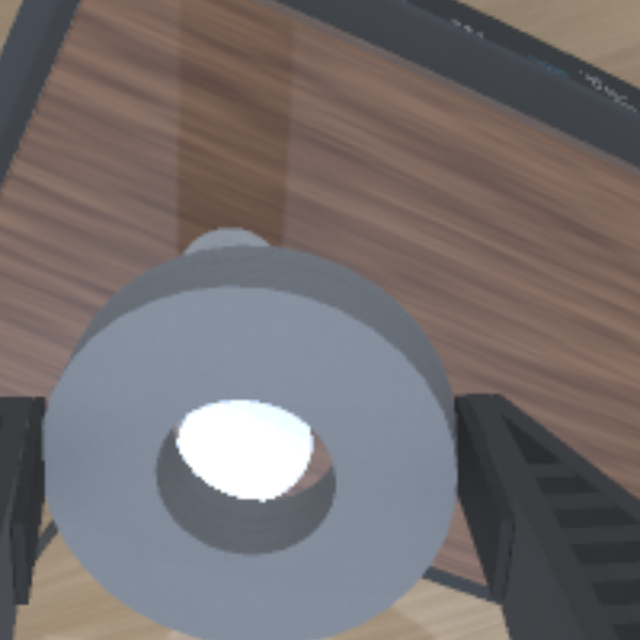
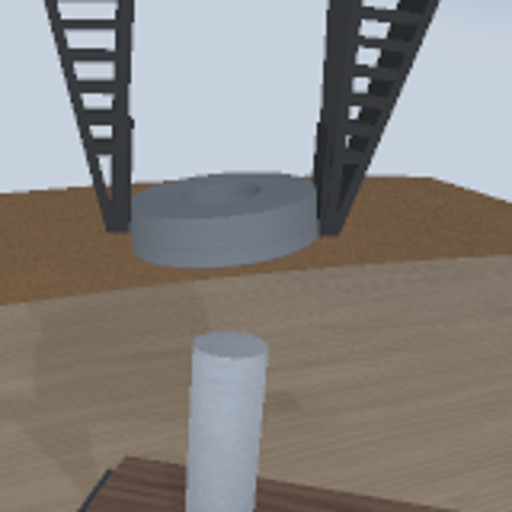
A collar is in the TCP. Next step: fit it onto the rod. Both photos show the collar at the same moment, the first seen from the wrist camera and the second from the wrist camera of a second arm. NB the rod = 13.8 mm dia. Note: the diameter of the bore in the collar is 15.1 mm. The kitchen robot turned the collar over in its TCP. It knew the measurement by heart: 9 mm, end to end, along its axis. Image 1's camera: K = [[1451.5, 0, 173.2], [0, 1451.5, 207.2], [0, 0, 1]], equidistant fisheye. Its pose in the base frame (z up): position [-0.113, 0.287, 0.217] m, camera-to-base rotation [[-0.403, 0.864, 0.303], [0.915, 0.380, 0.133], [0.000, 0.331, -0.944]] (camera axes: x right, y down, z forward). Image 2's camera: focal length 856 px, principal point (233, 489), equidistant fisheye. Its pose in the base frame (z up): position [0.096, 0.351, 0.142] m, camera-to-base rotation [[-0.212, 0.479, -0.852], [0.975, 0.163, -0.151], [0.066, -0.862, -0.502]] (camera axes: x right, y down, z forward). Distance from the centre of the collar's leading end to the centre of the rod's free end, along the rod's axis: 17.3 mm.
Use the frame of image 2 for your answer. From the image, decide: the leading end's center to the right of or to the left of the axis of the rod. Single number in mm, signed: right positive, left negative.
-2.3
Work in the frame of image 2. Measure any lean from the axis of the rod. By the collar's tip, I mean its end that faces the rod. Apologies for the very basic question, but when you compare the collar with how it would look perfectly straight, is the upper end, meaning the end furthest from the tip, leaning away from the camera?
No
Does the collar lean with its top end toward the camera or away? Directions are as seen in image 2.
toward
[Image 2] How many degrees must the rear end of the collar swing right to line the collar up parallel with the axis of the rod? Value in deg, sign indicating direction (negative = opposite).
+9
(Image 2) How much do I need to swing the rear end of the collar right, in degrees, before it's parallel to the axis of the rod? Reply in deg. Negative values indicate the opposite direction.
+9
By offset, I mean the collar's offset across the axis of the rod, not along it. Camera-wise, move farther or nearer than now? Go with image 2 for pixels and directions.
Nearer
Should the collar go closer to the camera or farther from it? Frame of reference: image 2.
Closer
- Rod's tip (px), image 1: (244, 446)
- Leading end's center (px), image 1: (257, 427)
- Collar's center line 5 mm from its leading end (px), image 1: (250, 456)
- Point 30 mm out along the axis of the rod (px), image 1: (260, 615)
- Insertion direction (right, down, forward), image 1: [0.00, -0.33, 0.94]
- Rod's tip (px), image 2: (230, 344)
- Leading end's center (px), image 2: (225, 238)
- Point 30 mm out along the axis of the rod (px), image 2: (242, 183)
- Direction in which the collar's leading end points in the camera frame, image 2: [0.09, 0.83, 0.55]
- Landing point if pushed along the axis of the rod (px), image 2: (219, 323)
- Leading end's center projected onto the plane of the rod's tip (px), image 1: (248, 346)
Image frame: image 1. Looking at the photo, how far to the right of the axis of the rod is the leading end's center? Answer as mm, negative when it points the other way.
+1.3
